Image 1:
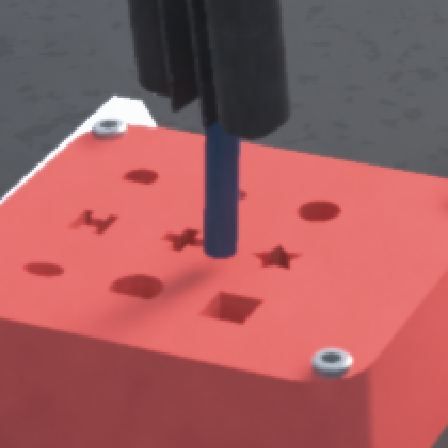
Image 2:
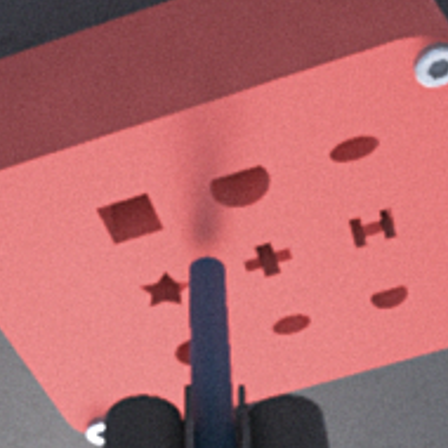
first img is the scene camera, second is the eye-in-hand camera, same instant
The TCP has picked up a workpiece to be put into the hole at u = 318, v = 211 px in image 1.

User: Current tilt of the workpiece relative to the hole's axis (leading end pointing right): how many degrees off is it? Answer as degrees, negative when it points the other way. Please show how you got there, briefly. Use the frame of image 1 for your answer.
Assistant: Leading end at [220, 249]
20 mm back along its center line: [222, 151]
If it were straight, that would be at [213, 147]
The difference has a component of 8.6 px right
At about 5.92 px/mm, that's 8.6 / 5.92 = 1.5 mm
Its back end leans asin(1.5 / 20) = 4° that way, so its leading end points left
=> -4
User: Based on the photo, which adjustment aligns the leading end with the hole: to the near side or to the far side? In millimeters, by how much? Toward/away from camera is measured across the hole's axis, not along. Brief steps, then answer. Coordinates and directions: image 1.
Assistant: Image 1: leading end at [220, 249], hole at [318, 211]
Image 2: leading end at [207, 269], hole at [196, 352]
Let g be the gap along the axis, d the offset away from image 1's camera, and s the offset to the right in image 1
s ≈ -17.6 mm
In image 1 it looks -5.9 mm out along the axis: 0.87 g + 0.49 d + 0.01 s = -5.9
In image 2 it looks 3.8 mm across the axis (right is positive): 0.62 d - 0.78 s = 3.8
Solving: g = 2.4 mm, d = -16.0 mm
=> 16.0 mm to the far side
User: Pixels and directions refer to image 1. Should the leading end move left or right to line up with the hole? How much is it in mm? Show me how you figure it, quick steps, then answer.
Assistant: Leading end at [220, 249], hole at [318, 211]
Gap along the axis ≈ 2.5 mm
Pushed straight in, it lands at [221, 261]
Its miss has a component of 100.2 px left
Scale that way ≈ 5.68 px/mm
Offset = 100.2 / 5.68 = 17.6 mm
=> 17.6 mm right
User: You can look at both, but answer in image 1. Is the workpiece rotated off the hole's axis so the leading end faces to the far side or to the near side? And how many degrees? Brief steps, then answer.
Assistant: If it were straight, the workpiece would be seen about 60° from end-on
It's seen about 56° from end-on
Its back end leans 60 - 56 = 4° to the near side, so its leading end points to the far side
=> 4° to the far side
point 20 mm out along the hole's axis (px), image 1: [314, 112]
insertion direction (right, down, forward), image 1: [0.04, 0.87, 0.48]
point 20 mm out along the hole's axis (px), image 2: [210, 444]
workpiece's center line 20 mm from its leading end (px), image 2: [210, 366]
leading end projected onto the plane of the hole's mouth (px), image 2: [205, 258]
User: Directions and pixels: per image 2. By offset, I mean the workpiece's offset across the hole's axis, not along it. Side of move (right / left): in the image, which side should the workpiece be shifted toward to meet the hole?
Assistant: Left
